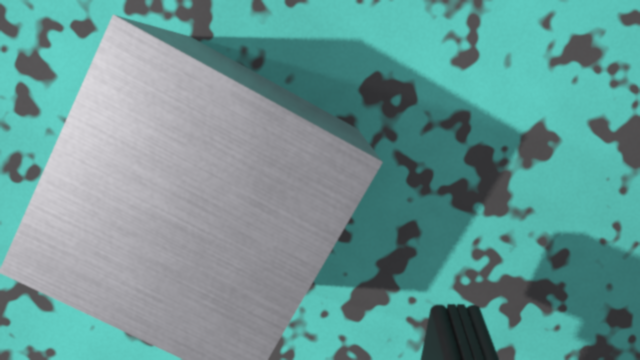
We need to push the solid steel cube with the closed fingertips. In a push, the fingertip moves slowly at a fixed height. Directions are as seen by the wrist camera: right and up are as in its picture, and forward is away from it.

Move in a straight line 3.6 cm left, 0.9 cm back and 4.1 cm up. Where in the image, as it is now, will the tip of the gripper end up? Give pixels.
(268, 141)

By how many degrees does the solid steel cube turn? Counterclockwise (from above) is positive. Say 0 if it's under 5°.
34
